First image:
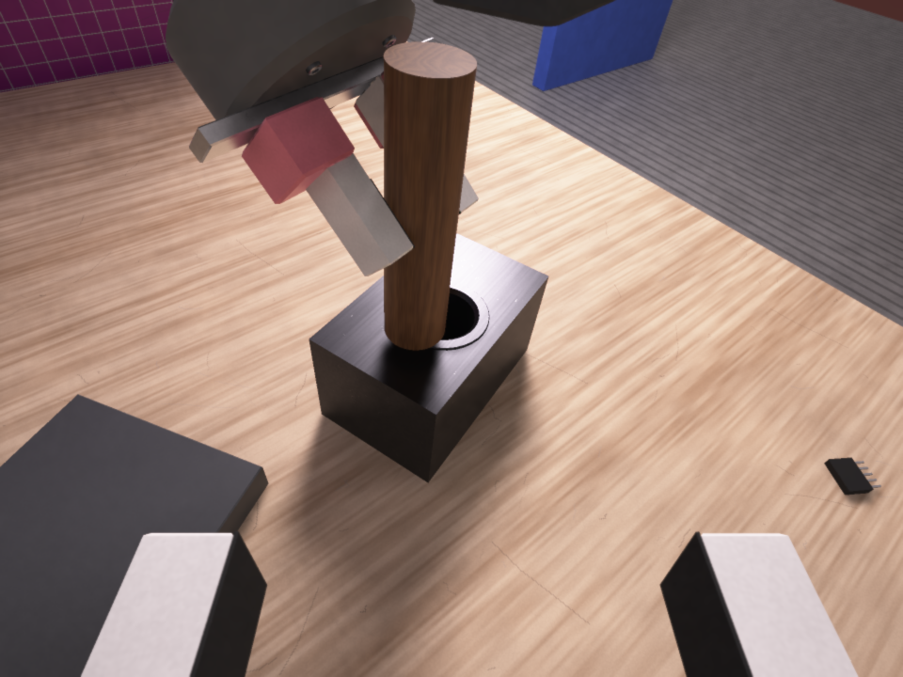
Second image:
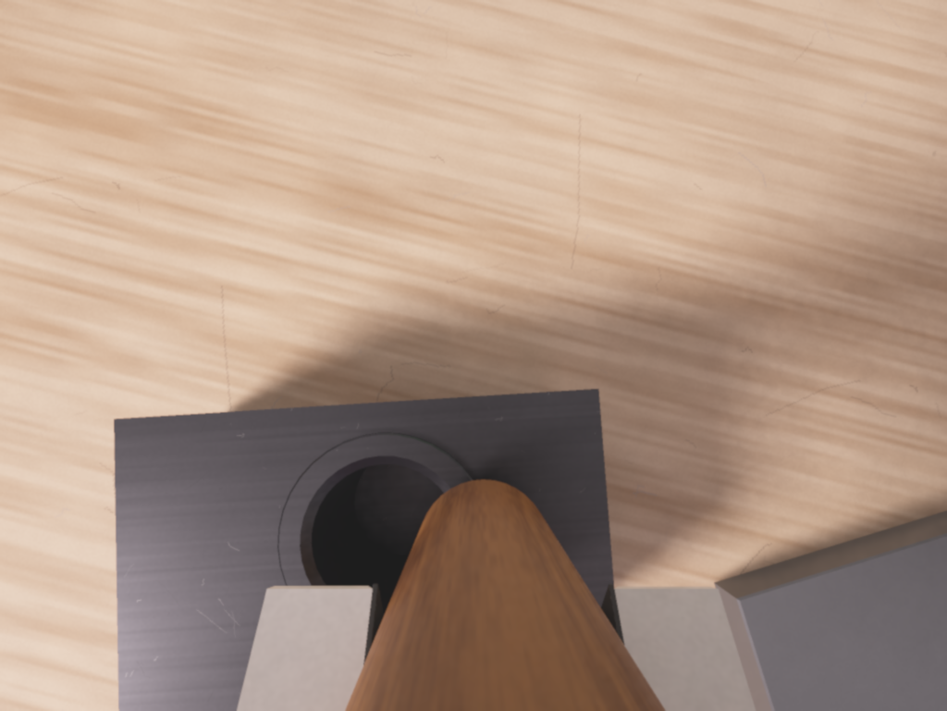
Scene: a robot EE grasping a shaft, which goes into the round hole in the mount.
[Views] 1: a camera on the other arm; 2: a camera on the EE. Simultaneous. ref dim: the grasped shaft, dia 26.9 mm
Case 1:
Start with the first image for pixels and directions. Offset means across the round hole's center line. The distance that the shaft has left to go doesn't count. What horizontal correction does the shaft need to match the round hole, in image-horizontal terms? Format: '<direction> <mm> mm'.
right 11.8 mm
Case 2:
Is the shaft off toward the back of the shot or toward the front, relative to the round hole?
Toward the front
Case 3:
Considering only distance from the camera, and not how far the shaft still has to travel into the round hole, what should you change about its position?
Move it farther from the camera
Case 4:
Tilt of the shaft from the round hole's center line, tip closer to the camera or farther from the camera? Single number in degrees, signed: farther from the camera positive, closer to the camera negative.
-1
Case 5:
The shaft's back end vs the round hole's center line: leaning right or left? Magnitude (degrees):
0 degrees
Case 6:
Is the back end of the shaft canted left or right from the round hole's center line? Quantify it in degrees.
0 degrees
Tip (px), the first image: (414, 327)
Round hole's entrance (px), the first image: (441, 311)
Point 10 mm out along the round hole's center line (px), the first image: (443, 296)
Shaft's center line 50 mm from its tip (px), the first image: (420, 235)
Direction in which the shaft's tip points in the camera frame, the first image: [-0.09, 0.67, 0.73]
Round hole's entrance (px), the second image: (384, 540)
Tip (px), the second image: (483, 545)
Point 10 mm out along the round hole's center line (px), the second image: (377, 551)
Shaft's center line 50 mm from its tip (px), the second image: (491, 635)
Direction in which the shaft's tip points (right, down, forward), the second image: [0.00, 0.08, 1.00]
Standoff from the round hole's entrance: 6.7 mm
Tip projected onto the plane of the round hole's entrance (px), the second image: (482, 538)
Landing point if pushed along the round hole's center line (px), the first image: (414, 337)
